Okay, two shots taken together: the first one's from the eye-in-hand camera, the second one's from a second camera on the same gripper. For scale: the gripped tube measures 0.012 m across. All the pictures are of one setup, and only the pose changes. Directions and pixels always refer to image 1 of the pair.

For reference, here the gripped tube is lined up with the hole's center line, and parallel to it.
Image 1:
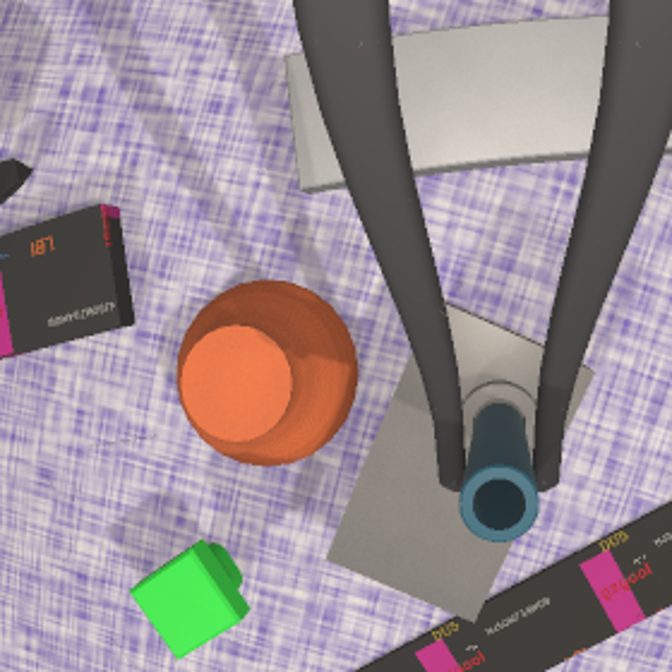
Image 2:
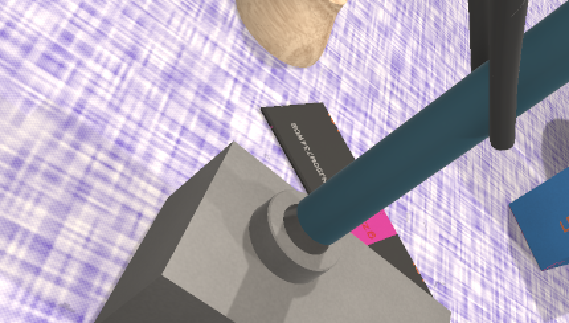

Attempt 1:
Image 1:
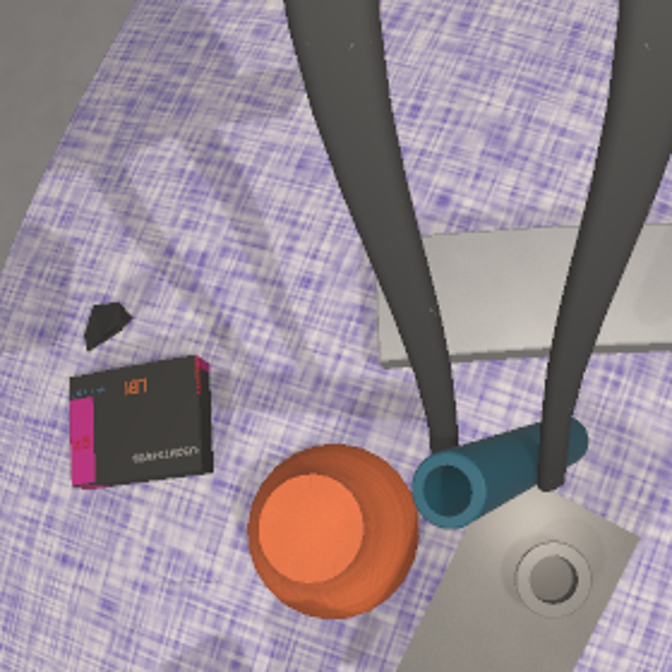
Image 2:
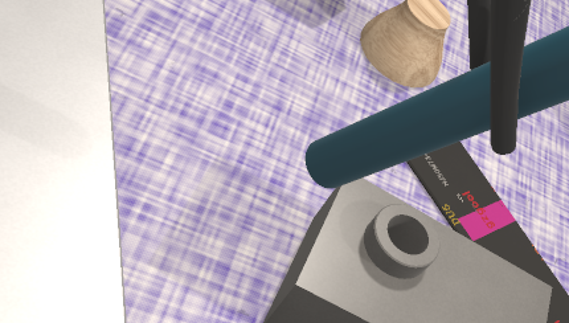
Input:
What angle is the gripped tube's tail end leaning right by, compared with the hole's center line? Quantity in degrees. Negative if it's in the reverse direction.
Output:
-17
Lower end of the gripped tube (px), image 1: (564, 440)

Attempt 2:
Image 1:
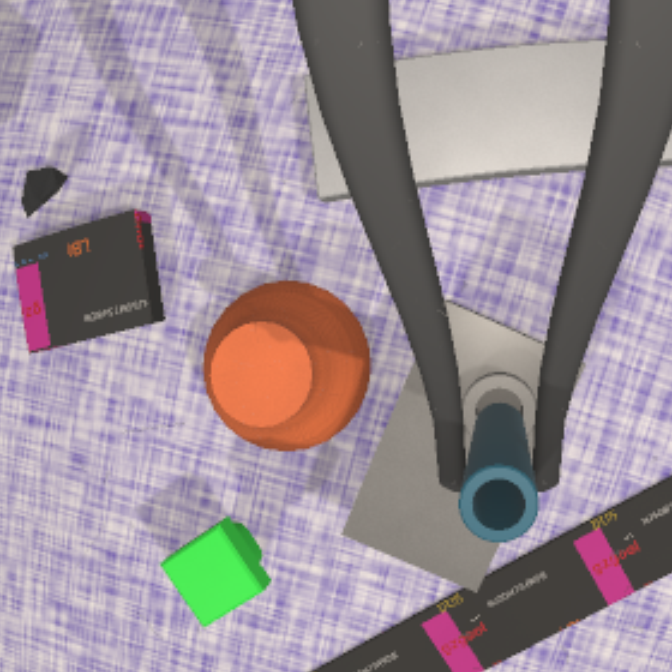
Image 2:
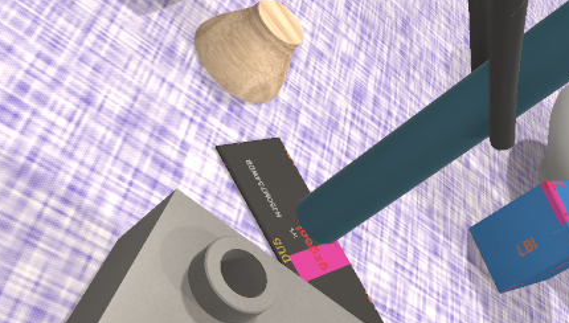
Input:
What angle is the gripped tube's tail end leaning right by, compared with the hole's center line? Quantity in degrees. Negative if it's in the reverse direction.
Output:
0
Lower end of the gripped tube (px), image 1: (499, 427)
